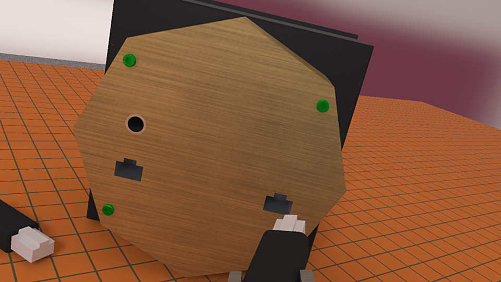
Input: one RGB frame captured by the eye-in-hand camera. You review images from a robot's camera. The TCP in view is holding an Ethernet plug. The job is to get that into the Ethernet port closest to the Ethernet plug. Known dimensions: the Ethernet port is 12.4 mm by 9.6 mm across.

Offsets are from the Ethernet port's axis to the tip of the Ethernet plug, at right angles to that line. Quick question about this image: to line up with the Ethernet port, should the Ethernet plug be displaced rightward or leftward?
It should be displaced leftward.
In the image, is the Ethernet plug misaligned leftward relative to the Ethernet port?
No
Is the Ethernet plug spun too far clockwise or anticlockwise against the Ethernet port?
anticlockwise
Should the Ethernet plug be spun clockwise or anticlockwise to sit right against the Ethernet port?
clockwise
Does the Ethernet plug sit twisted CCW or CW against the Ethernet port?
It sits twisted 15° CCW.
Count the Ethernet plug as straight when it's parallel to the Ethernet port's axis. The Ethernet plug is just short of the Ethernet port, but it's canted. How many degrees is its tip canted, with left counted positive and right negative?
-10°
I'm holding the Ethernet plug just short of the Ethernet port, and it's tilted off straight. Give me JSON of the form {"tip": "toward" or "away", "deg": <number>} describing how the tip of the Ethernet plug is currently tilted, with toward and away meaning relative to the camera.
{"tip": "away", "deg": 2}
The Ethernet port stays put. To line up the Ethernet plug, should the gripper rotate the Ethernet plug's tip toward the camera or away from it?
Rotate the tip 2° toward the camera.
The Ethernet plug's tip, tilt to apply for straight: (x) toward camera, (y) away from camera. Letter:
x
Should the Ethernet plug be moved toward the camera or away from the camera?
toward the camera
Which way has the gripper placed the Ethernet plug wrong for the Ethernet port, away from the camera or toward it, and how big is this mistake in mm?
Away from the camera, 1 mm.
